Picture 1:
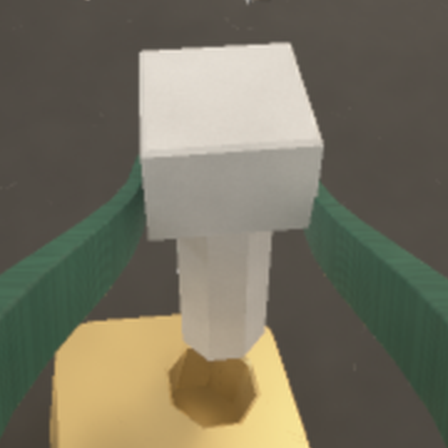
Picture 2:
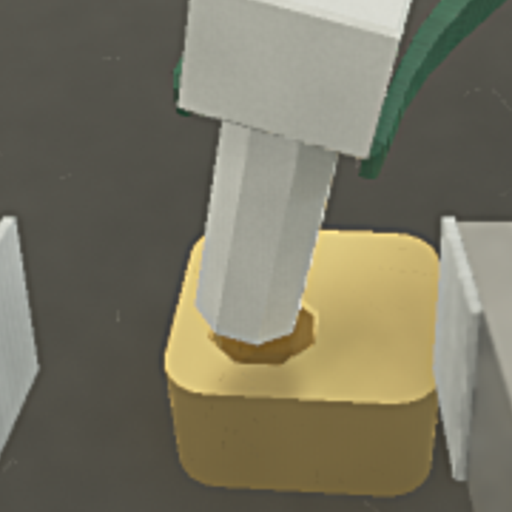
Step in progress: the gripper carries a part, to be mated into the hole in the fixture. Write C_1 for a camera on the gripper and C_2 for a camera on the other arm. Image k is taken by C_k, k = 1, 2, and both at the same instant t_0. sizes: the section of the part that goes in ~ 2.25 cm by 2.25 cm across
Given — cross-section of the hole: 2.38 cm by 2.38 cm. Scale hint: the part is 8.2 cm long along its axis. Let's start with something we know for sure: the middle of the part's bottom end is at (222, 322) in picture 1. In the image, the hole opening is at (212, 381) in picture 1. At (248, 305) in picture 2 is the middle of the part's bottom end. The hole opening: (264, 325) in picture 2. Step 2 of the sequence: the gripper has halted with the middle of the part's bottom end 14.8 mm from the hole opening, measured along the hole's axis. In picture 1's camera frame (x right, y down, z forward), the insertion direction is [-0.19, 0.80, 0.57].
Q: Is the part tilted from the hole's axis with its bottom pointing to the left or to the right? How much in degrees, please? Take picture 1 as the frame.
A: Right, 9°
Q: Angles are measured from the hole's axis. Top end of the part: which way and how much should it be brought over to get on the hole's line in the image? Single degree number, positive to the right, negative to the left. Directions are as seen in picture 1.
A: 9°
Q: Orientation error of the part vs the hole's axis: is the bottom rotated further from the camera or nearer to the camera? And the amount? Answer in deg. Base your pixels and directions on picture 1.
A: Further, 6°
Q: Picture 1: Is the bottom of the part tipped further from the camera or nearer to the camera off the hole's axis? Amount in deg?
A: Further, 6°
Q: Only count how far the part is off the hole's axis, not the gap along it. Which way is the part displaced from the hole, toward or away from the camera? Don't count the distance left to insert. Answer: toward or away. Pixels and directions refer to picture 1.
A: away
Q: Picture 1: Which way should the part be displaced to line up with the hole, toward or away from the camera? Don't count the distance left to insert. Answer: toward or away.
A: toward
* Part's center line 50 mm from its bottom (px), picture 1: (222, 198)
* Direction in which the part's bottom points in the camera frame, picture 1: [-0.01, 0.78, 0.62]
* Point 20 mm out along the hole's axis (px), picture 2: (260, 262)
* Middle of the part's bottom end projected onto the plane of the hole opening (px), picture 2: (251, 351)
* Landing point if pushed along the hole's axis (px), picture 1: (212, 353)
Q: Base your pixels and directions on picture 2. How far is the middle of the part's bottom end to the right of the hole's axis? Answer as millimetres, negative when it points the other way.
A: -3.3
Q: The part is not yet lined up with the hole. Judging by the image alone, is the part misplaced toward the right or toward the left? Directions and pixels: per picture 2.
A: Toward the left
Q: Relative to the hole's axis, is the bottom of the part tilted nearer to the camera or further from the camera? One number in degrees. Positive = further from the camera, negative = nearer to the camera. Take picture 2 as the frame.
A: 1
